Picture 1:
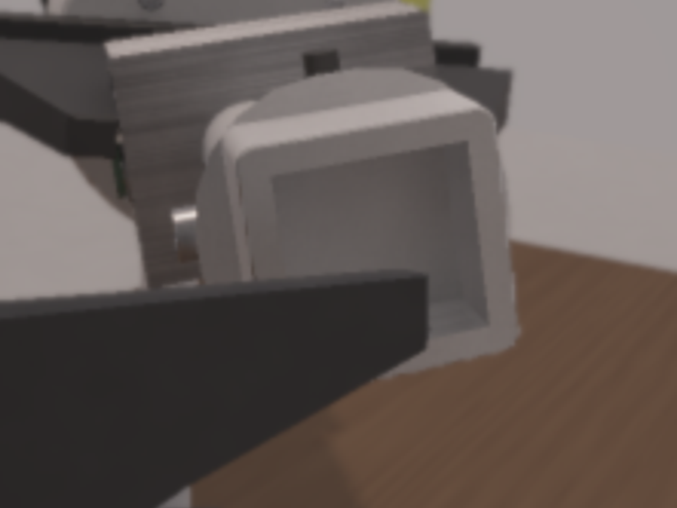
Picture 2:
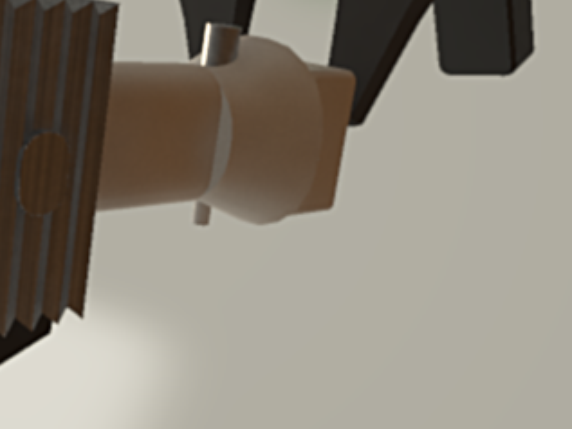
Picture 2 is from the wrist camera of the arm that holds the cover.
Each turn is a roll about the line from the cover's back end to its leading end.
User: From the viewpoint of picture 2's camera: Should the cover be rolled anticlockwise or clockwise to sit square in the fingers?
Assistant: Anticlockwise
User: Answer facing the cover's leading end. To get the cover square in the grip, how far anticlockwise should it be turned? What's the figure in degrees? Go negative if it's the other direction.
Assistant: -12.4
